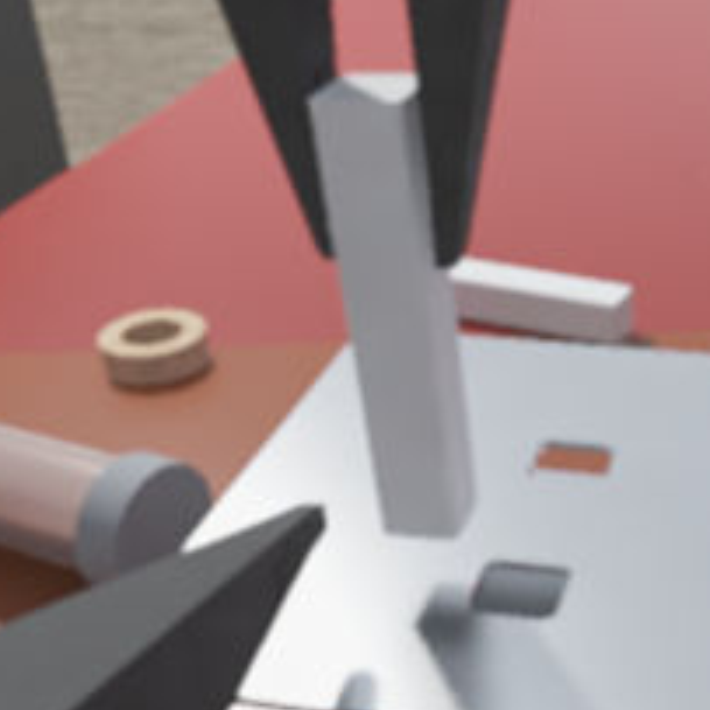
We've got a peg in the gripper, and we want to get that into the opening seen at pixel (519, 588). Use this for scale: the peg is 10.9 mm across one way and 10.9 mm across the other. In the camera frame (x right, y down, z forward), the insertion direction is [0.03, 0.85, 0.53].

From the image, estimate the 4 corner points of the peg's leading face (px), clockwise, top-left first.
(406, 491), (481, 497), (457, 541), (378, 535)
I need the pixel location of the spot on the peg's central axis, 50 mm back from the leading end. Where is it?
(378, 153)
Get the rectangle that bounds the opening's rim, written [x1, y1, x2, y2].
[464, 557, 572, 620]
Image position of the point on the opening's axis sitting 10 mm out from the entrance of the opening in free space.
(516, 526)
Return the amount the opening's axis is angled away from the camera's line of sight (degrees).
53°
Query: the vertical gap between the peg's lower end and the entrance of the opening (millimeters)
9 mm
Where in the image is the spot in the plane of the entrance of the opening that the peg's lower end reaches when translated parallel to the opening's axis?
(436, 570)
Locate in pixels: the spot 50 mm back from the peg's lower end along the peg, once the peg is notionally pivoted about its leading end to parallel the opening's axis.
(396, 153)
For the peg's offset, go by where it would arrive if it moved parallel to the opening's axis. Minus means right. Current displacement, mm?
11 mm
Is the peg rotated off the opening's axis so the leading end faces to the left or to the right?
Right
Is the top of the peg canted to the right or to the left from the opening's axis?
Left
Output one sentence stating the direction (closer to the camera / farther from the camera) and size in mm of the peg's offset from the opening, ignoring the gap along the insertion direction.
The peg is 6 mm farther from the camera.
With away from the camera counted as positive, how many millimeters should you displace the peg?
-6 mm
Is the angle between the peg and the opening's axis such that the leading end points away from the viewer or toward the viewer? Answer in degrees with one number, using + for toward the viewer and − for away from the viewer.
+1
